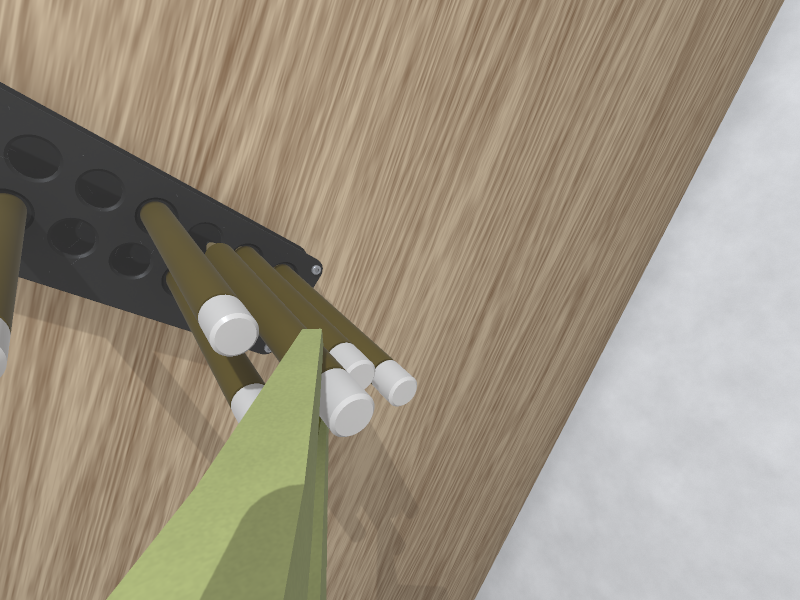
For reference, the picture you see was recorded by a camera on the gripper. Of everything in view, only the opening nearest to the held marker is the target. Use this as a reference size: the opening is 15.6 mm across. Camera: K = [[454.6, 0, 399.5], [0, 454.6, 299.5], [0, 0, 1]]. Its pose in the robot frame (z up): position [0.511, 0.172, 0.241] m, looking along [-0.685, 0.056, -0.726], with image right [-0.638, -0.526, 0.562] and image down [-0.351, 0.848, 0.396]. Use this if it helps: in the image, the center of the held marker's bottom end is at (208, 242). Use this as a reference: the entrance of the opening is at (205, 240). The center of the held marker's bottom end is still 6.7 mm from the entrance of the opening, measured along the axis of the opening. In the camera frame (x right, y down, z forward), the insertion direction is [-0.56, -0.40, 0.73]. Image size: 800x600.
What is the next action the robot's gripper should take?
It's lined up and straight, so push it straight in.
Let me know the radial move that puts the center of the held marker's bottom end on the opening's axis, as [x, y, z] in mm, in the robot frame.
[-0.7, 0.4, 0.0]
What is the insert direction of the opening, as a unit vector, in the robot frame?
[0.00, 0.00, -1.00]
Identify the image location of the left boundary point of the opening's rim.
(188, 243)
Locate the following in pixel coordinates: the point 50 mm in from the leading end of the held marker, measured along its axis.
(240, 281)
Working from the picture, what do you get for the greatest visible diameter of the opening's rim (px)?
34 px
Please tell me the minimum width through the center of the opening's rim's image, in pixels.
31 px
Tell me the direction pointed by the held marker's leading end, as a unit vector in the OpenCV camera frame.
[-0.56, -0.40, 0.73]
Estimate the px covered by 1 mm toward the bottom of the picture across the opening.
2.0
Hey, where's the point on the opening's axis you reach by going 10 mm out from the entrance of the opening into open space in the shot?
(210, 246)
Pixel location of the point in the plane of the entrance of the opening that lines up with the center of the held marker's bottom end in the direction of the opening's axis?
(204, 238)
